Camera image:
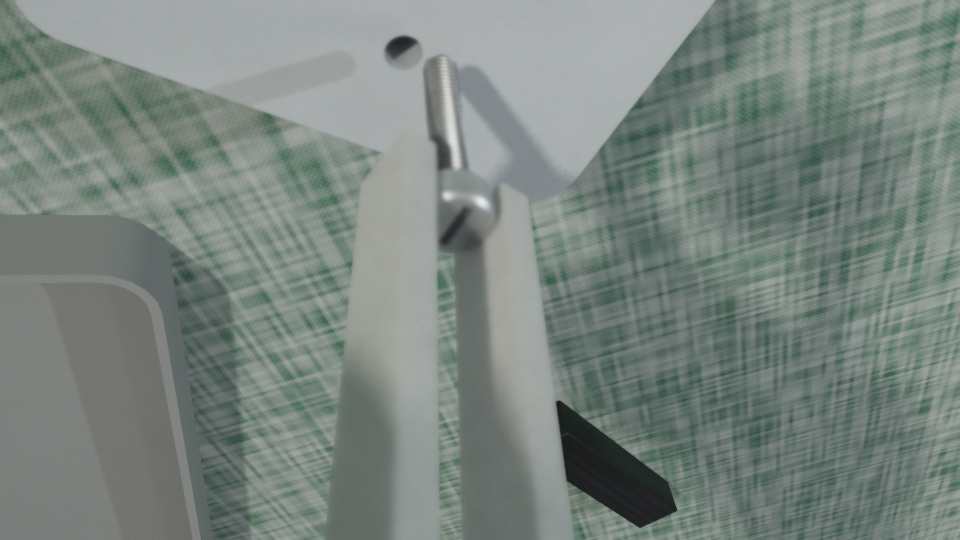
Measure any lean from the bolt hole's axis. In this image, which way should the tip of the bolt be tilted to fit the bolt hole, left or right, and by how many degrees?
Left, 4 degrees

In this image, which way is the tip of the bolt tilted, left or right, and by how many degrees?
Right, 4 degrees

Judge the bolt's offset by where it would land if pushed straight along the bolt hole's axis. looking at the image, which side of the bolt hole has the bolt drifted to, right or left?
right

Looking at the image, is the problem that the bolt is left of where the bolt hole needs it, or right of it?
It's right of it.

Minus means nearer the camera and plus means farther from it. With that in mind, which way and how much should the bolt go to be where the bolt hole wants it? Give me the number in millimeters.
+1.8 mm

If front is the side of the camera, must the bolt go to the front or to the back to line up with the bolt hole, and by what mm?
To the back, 1.8 mm.
